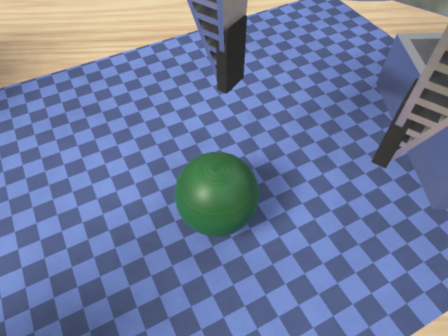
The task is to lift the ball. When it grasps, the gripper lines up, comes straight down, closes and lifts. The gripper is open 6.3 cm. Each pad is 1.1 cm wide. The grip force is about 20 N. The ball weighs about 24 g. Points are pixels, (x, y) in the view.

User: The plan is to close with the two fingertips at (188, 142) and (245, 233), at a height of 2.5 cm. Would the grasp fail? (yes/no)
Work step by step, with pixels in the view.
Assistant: Way in: clear.
The fingers overlap it by 1.8 cm from their tips.
Width at the pads: 4.1 cm
Once gripped, the pads press on it about 10° from head-on.
Weight: about 24 g
Center of mass: (216, 193), 0.1 cm horizontally from the middle of where it's gripped
The pads can hold that.
Answer: no
